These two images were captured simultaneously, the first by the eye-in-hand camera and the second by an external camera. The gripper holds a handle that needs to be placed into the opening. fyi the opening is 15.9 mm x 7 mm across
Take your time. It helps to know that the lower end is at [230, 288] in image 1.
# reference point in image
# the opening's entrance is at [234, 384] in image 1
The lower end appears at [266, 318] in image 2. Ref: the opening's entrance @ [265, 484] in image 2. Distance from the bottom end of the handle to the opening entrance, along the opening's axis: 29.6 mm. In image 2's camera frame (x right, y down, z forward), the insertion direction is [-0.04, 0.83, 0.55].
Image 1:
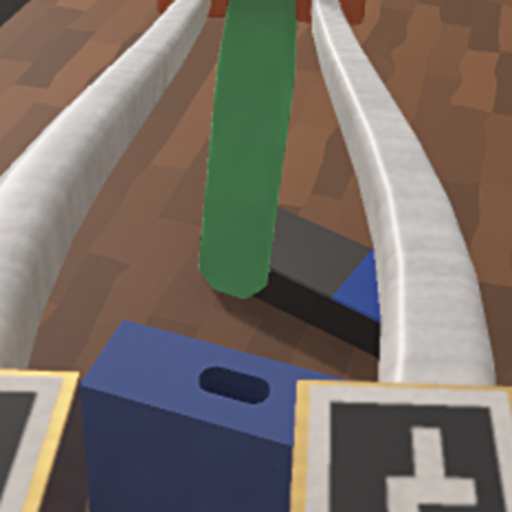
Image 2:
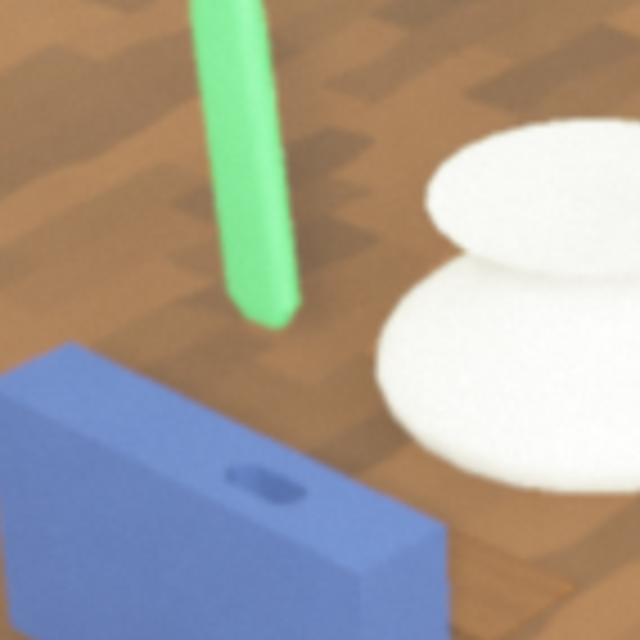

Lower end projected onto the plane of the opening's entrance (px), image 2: [277, 477]
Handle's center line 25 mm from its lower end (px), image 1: [242, 189]
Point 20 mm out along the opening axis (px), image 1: [235, 315]
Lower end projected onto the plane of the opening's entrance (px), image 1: [229, 394]
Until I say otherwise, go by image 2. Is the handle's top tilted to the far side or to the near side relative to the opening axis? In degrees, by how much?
3° to the far side
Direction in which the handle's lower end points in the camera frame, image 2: [0.03, 0.86, 0.52]
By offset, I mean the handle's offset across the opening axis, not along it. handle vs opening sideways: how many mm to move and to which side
2 mm, left
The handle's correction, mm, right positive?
-2 mm
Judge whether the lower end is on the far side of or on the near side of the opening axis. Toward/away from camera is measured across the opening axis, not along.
Far side
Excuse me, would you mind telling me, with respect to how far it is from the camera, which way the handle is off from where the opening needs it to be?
Too far from the camera
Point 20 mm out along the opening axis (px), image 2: [257, 377]
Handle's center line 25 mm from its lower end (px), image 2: [248, 174]
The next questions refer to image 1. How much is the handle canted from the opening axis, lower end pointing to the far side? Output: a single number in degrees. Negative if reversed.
1
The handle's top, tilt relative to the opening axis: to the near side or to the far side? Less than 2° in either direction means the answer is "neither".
neither
